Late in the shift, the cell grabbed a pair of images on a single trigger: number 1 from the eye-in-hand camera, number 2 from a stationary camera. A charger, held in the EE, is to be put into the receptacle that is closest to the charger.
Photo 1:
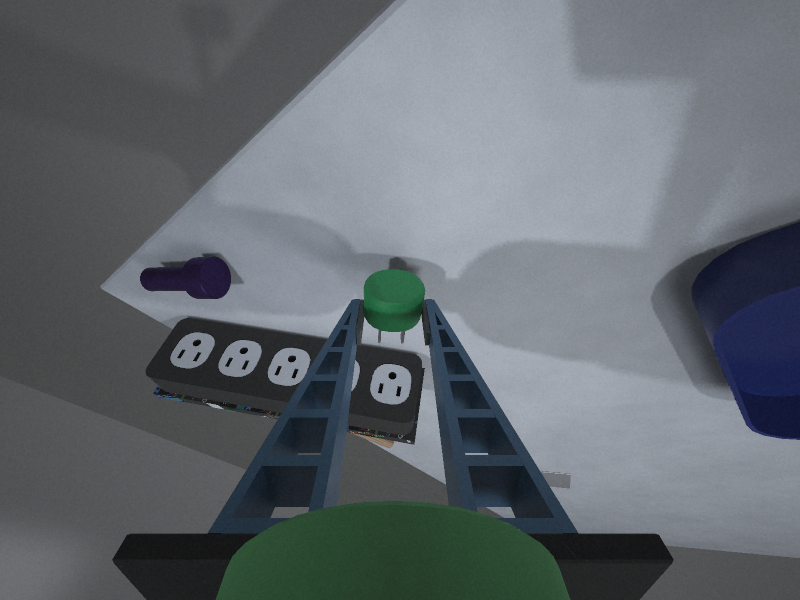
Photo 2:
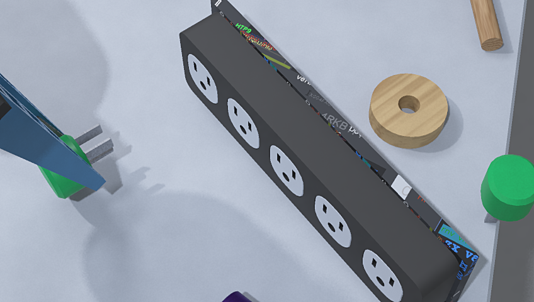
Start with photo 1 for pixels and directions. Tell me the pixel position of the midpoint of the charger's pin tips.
[390, 331]
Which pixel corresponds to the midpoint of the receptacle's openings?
[391, 383]
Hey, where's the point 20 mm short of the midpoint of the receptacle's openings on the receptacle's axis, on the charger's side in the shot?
[391, 369]
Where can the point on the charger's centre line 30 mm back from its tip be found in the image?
[393, 297]
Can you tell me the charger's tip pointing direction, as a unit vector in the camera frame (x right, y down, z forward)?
[-0.06, 0.63, 0.77]
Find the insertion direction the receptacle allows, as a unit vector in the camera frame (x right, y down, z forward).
[-0.01, 0.62, 0.78]
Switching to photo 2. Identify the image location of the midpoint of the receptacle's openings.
[202, 79]
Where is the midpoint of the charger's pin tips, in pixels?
[109, 140]
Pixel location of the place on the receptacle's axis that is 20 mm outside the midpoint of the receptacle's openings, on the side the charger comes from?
[173, 97]
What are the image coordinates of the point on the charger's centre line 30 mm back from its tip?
[60, 169]
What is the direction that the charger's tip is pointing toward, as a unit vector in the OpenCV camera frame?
[0.81, -0.51, 0.28]
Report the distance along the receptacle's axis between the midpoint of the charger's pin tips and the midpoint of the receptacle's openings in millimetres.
63 mm
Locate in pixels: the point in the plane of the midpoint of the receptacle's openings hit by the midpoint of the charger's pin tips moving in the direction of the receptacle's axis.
[203, 82]
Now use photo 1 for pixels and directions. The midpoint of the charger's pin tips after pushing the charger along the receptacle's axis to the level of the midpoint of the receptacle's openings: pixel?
[389, 380]
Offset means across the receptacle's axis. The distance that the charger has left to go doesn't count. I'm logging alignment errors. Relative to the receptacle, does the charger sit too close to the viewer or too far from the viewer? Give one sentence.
It sits too far from the viewer.
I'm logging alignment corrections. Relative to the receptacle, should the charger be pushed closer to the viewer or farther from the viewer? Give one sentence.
It should be pushed closer to the viewer.
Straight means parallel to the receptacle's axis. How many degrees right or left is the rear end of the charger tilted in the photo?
2° right.
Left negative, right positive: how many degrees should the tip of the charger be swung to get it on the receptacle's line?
2°
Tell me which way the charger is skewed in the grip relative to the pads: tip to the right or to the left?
Left
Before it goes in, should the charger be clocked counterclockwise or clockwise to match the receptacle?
clockwise
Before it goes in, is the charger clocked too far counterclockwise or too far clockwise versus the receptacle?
counterclockwise
